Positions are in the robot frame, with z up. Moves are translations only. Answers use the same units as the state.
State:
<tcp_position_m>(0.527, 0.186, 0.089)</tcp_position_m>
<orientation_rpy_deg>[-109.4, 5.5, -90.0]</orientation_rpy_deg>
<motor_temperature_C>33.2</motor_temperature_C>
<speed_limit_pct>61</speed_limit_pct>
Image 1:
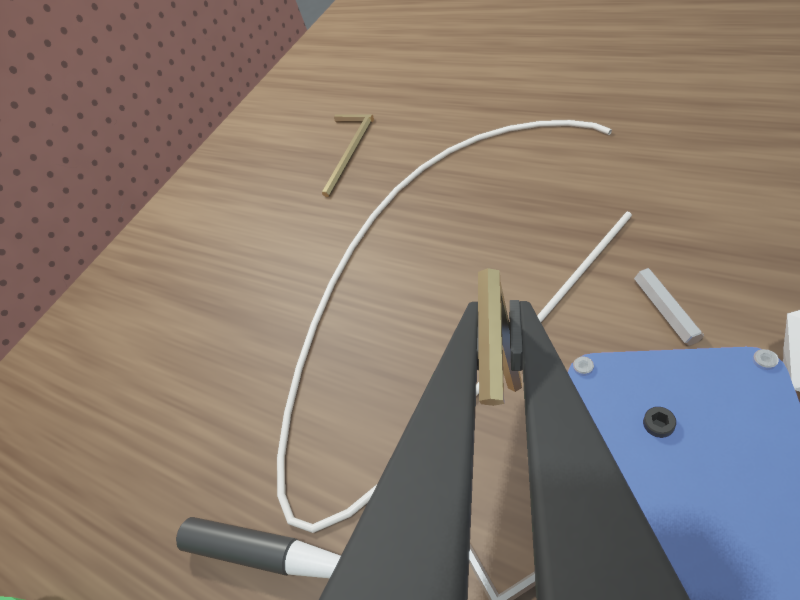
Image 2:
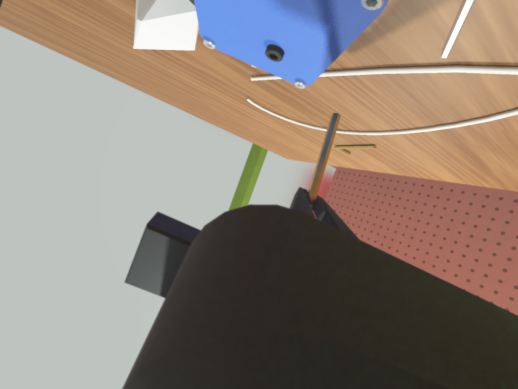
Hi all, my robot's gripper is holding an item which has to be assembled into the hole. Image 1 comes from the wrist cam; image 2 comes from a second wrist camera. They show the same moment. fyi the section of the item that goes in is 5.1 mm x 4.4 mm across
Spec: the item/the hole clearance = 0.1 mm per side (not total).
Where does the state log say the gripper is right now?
(0.527, 0.186, 0.089)

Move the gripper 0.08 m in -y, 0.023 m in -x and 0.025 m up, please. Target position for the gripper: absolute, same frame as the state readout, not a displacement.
(0.504, 0.106, 0.114)

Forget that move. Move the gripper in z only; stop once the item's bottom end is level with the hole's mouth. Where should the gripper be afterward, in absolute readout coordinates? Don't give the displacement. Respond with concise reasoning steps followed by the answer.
Now at (0.527, 0.186, 0.089)
Move by (0.000, 0.000, -0.010)
x: 0.527 + 0.000 = 0.527
y: 0.186 + 0.000 = 0.186
z: 0.089 - 0.010 = 0.079
Final answer: (0.527, 0.186, 0.079)
